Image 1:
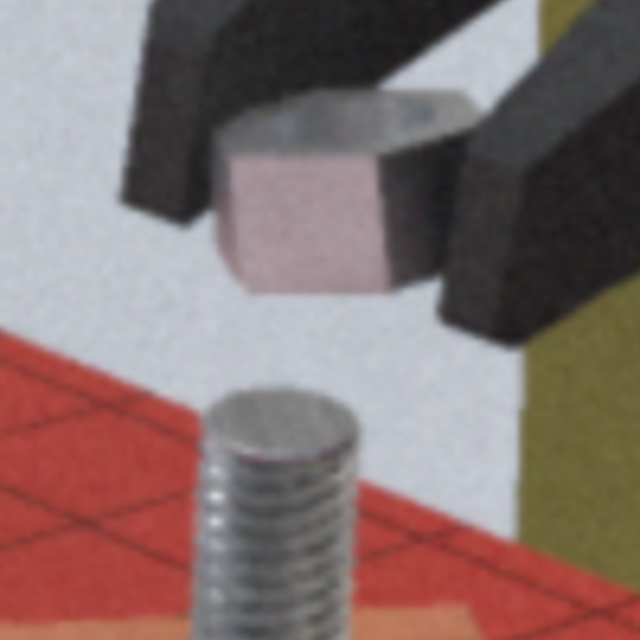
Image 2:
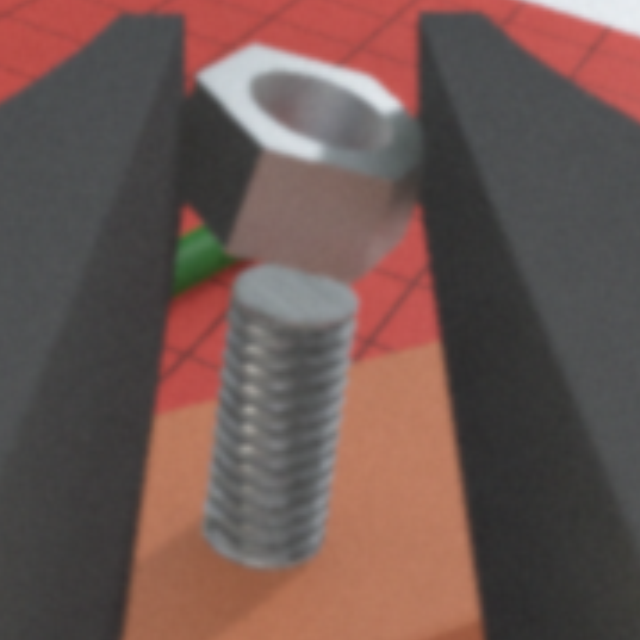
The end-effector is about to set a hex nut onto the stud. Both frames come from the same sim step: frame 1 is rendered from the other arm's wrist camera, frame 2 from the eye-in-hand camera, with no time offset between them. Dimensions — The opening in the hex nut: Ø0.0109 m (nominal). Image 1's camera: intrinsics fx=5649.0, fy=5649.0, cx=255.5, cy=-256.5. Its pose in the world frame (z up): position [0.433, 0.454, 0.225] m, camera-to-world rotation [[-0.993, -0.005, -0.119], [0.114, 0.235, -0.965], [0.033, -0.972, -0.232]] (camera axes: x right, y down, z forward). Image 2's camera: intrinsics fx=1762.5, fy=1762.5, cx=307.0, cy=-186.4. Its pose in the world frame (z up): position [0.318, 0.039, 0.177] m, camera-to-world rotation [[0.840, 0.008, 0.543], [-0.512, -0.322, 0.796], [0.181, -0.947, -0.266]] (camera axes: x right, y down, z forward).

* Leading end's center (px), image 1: (360, 258)
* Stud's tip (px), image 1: (281, 419)
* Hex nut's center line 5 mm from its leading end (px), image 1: (352, 178)
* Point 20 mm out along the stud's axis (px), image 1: (299, 112)
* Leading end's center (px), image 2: (282, 211)
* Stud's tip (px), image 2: (295, 290)
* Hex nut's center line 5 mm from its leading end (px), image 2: (304, 151)
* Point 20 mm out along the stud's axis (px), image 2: (328, 42)
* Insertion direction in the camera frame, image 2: [-0.13, 0.97, 0.19]
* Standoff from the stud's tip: 9 mm
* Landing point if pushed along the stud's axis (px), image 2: (267, 323)
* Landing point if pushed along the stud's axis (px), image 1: (351, 391)

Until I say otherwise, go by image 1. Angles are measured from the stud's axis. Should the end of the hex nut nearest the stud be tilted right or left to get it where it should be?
left

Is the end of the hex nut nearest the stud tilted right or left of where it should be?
right

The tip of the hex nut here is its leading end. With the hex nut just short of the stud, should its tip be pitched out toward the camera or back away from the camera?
Back away from the camera

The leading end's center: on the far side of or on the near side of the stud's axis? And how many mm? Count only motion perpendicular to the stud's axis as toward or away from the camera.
Far side, 4 mm

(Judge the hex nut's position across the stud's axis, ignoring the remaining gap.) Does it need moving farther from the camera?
No.
